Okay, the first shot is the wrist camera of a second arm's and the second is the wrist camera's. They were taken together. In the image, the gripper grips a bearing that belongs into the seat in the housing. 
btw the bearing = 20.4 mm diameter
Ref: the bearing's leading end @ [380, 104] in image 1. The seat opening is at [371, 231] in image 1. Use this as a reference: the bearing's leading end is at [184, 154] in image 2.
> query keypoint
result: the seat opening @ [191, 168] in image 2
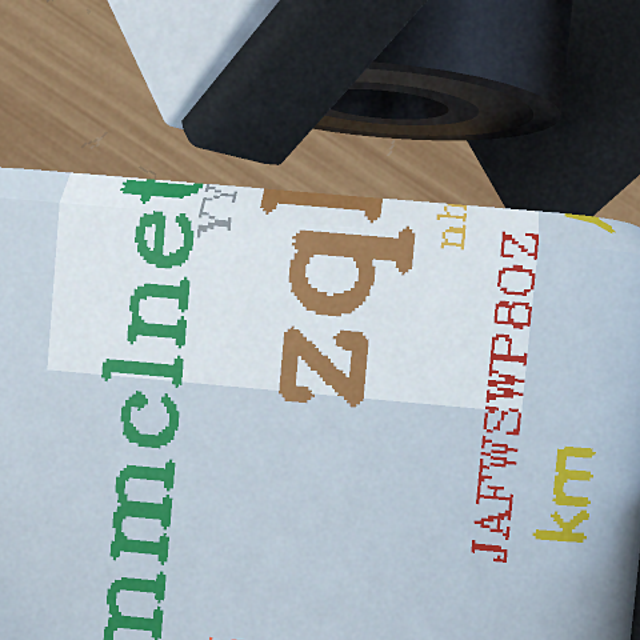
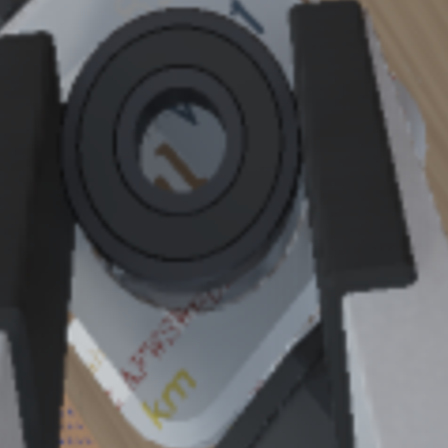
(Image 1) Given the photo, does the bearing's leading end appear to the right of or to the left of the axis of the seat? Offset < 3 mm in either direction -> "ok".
ok
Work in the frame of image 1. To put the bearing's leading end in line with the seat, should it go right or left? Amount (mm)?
right, 0.1 mm
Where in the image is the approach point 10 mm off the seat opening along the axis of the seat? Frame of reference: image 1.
[388, 54]
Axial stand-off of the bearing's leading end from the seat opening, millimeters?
7.2 mm
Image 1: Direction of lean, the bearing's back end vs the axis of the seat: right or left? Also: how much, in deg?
right, 0.2°
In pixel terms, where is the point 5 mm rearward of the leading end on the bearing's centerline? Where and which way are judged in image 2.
[181, 143]
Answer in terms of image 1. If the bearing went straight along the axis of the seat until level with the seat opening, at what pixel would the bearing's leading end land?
[369, 231]
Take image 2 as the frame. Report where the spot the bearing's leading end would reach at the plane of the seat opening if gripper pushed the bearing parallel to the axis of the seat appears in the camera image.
[189, 168]
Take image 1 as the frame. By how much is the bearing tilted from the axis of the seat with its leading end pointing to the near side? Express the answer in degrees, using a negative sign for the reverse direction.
0.4
